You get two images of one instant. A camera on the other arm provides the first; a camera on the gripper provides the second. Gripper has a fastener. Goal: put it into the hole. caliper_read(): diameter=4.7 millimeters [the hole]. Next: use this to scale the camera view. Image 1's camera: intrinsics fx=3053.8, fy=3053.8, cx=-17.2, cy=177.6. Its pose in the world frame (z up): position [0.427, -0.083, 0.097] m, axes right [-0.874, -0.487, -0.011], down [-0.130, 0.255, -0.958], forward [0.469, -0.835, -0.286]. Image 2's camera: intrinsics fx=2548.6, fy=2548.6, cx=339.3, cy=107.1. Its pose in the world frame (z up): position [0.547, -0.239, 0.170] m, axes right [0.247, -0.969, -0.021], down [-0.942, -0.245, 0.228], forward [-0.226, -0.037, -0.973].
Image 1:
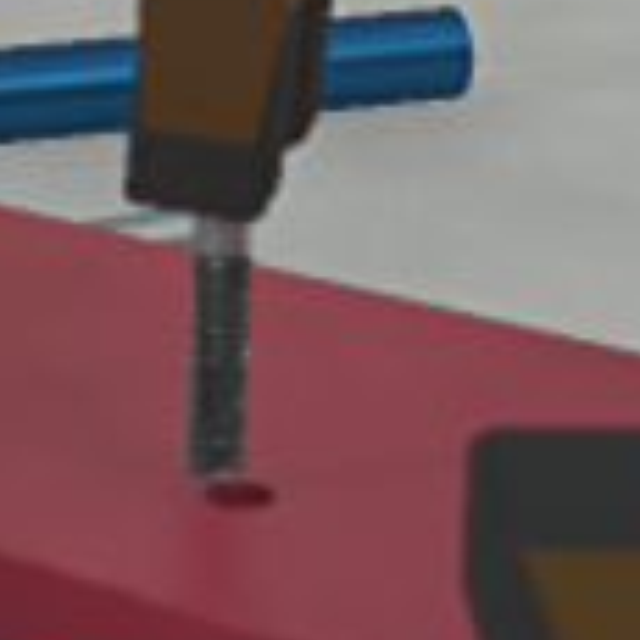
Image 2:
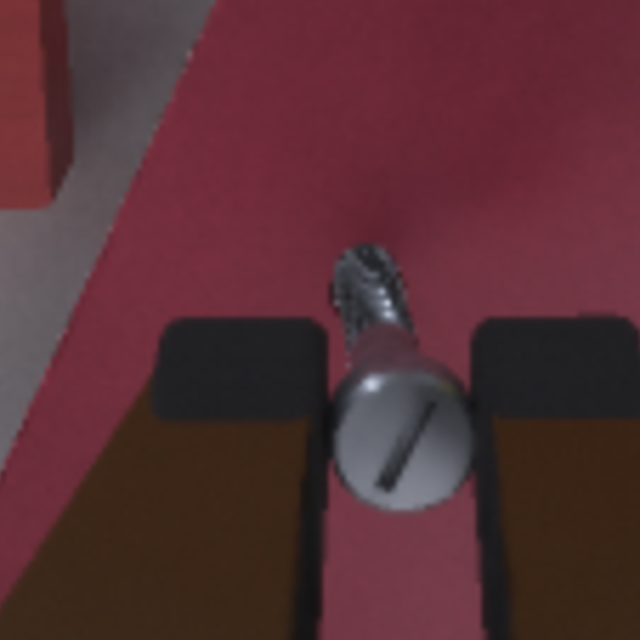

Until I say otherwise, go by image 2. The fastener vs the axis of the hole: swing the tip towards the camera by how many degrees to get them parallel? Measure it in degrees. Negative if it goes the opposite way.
-1
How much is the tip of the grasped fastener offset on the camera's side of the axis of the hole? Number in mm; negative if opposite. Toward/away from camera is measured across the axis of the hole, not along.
1.7
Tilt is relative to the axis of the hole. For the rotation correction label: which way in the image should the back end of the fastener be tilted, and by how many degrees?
Left, 5°
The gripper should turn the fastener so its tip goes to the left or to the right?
So the tip goes to the right.
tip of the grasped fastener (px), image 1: [213, 471]
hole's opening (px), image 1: [239, 495]
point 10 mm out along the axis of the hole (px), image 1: [241, 348]
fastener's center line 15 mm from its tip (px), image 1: [222, 243]
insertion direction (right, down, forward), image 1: [0.01, 0.96, 0.29]
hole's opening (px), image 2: [367, 293]
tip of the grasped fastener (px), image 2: [365, 273]
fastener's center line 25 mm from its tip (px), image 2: [399, 423]
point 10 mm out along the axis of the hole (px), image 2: [365, 345]
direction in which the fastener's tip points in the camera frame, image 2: [-0.06, -0.24, 0.97]
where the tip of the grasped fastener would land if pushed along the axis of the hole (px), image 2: [365, 266]
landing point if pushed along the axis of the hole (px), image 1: [213, 493]
